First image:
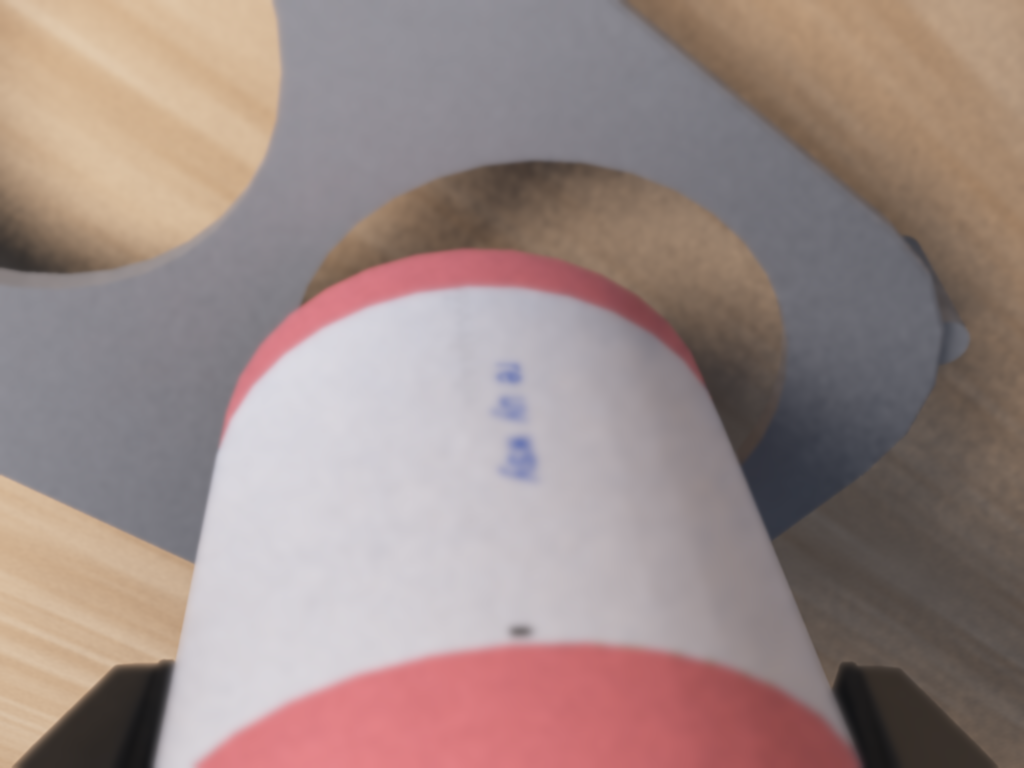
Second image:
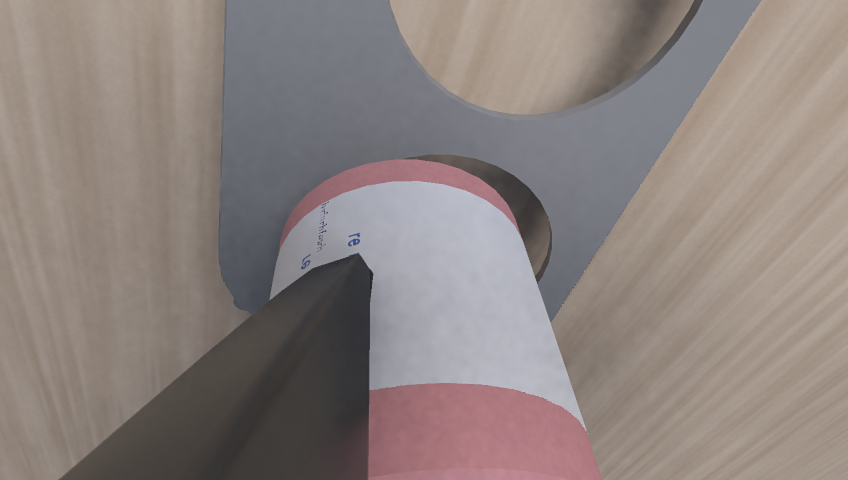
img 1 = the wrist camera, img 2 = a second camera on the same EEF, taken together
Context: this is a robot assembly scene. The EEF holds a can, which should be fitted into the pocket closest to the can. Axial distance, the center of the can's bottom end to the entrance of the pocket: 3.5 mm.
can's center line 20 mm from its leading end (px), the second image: (407,337)
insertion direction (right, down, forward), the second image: [0.00, -0.63, 0.78]
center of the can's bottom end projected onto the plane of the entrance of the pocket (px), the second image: (401,239)
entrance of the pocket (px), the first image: (538,383)
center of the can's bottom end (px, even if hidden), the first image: (470,449)
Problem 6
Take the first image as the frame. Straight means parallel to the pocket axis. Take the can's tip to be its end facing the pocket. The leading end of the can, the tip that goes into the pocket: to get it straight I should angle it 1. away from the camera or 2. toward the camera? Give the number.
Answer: 2
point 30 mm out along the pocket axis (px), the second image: (441,381)
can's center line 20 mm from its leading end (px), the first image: (486,613)
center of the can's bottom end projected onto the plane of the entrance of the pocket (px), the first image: (471,424)
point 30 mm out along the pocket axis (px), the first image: (545,652)
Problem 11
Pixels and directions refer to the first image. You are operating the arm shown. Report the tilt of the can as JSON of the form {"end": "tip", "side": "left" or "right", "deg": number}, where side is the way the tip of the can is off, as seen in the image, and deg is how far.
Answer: {"end": "tip", "side": "left", "deg": 5}
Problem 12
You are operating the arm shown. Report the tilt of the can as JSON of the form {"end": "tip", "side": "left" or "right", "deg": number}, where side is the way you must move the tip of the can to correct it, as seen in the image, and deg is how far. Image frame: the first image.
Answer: {"end": "tip", "side": "right", "deg": 5}
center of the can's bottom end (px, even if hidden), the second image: (401,251)
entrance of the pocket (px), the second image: (437,254)
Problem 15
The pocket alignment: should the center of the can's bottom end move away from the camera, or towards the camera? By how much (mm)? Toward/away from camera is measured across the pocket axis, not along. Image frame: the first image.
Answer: 5.1 mm towards
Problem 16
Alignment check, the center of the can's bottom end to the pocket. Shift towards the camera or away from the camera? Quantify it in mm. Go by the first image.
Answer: 5.1 mm towards
